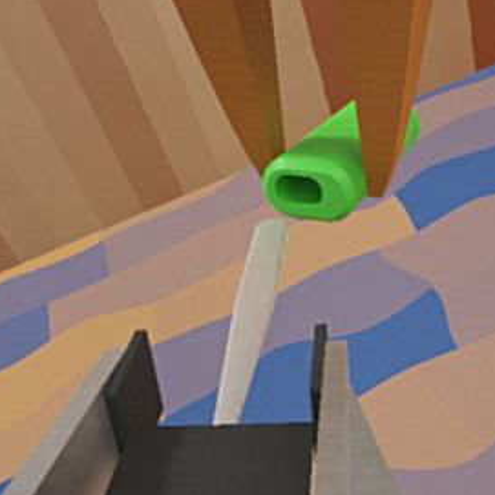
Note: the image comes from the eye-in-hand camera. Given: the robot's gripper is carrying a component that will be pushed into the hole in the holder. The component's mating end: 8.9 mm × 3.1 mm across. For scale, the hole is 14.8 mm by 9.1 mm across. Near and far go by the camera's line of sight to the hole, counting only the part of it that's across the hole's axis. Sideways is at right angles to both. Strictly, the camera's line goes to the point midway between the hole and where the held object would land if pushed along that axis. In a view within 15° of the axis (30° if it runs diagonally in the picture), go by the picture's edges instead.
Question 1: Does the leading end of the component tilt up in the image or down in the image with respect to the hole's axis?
Up

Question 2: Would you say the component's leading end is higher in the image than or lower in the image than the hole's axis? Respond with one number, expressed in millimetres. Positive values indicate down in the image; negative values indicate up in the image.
2.0

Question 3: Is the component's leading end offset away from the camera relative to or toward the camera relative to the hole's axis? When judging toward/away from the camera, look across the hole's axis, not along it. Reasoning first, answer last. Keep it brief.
Leading end at (274, 222), hole at (298, 190)
Gap along the axis ≈ 11.4 mm
Pushed straight in, it lands at (291, 206)
Its miss has a component of 15.2 px away from the camera
Scale that way ≈ 2.93 px/mm
Offset = 15.2 / 2.93 = 5.2 mm
Answer: Away

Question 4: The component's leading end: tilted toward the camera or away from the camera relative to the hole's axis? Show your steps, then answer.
Leading end at (274, 222)
50 mm back along its center line: (251, 316)
If it were straight, that would be at (172, 315)
The difference has a component of 45.2 px toward the camera
At about 3.34 px/mm, that's 45.2 / 3.34 = 13.5 mm
Its tail end leans asin(13.5 / 50) = 16° that way, so its leading end points away from the camera
Answer: Away

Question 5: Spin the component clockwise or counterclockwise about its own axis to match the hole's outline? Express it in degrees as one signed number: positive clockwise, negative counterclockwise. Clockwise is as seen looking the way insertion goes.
0

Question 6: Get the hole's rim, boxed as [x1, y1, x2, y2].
[274, 174, 322, 206]

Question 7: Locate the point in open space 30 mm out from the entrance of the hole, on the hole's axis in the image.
(248, 235)

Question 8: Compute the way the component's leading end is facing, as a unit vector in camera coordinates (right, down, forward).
[0.01, -0.49, 0.87]
